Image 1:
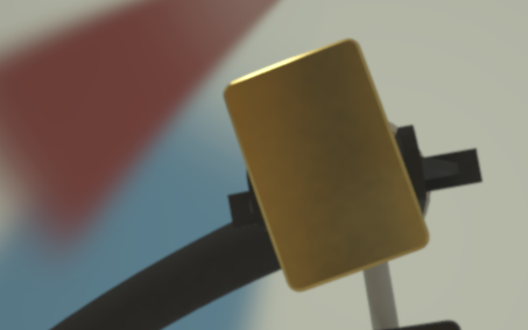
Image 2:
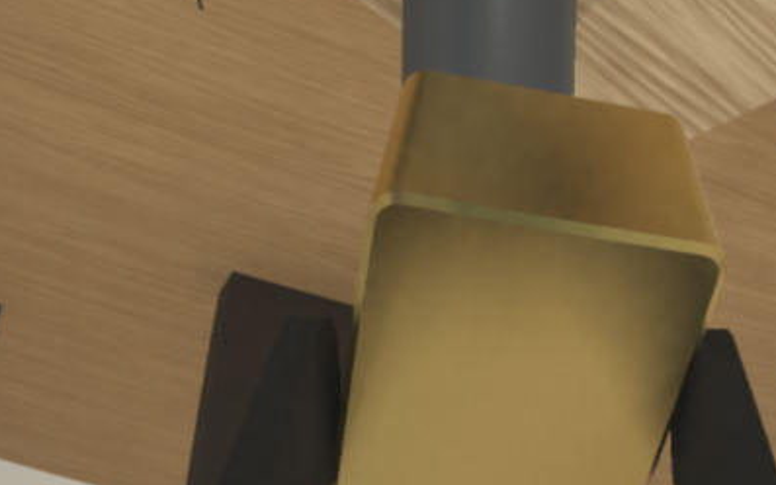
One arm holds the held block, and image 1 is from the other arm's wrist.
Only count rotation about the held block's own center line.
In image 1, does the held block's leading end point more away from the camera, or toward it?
Toward
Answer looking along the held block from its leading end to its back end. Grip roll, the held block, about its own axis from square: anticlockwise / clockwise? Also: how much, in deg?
Anticlockwise, 9°
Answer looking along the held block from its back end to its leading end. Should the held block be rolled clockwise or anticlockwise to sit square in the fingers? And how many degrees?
Anticlockwise, 9°
